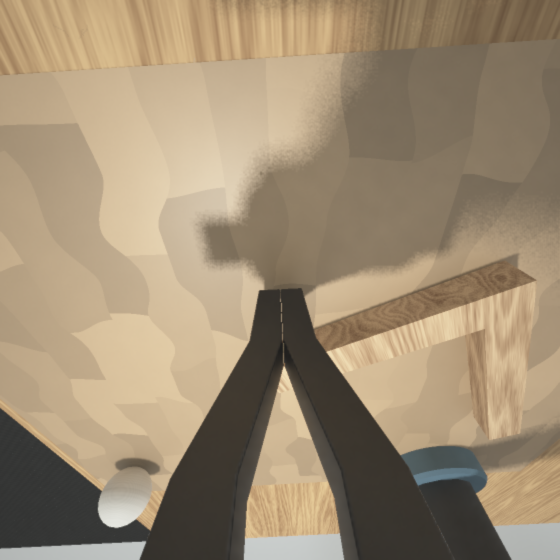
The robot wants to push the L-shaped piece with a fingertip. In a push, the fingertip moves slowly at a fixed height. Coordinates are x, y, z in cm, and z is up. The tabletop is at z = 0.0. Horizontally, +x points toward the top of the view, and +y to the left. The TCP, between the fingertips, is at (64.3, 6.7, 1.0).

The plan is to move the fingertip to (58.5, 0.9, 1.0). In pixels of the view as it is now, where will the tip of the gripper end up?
(378, 377)

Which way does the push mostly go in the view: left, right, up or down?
right

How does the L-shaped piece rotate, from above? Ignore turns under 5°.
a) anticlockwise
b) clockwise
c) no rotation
a
